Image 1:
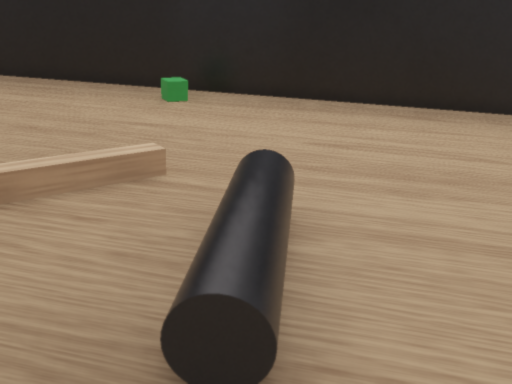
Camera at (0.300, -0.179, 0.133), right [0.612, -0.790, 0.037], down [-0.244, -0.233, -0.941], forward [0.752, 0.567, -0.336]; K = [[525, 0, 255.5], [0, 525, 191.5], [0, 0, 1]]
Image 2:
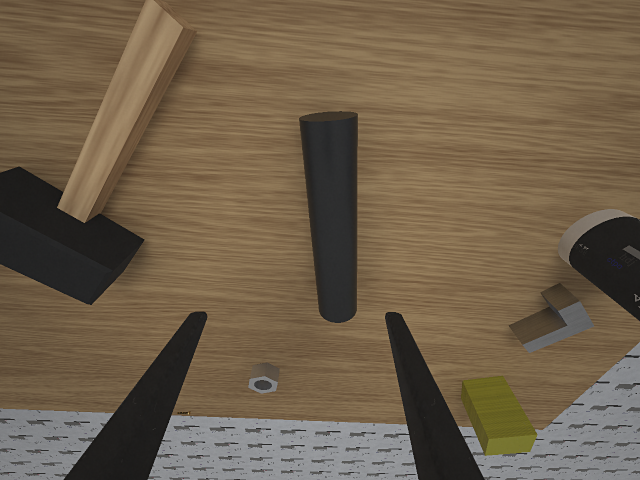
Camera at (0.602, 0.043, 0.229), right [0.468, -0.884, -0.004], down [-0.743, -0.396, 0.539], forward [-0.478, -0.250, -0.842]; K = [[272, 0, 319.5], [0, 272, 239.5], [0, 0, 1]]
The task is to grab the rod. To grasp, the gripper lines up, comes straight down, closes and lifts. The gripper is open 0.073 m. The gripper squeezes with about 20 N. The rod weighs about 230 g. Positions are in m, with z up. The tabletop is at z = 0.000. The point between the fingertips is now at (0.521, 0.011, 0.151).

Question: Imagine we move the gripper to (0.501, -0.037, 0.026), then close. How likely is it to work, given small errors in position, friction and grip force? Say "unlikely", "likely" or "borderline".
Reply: likely

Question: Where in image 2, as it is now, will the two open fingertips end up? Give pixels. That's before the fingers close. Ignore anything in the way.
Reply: (305, 237) and (388, 237)

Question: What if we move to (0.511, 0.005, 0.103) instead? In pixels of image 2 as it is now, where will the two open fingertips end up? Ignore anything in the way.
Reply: (241, 266) and (366, 266)

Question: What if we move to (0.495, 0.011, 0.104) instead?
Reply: (223, 280) and (344, 281)

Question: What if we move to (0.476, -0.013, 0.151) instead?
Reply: (230, 384) and (372, 385)

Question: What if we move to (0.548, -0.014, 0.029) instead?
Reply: (306, 180) and (401, 180)
